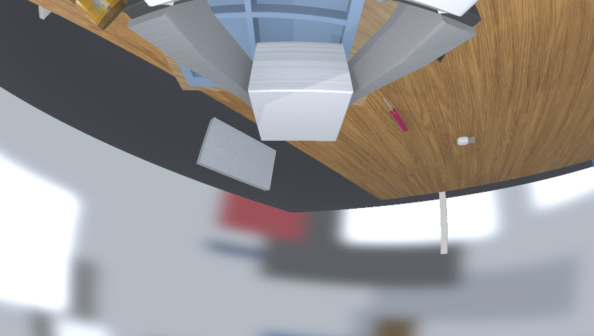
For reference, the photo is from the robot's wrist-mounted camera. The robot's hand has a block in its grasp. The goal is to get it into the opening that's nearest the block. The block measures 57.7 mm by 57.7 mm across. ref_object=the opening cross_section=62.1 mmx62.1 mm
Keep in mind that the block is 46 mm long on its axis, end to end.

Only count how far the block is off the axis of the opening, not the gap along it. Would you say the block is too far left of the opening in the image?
No

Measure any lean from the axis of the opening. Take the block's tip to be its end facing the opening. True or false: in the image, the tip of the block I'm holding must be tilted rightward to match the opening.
True

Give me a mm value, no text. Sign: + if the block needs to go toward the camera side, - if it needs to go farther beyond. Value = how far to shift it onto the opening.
10.6

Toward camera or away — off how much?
10.6 mm away from the camera.

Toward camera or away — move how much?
10.6 mm toward the camera.
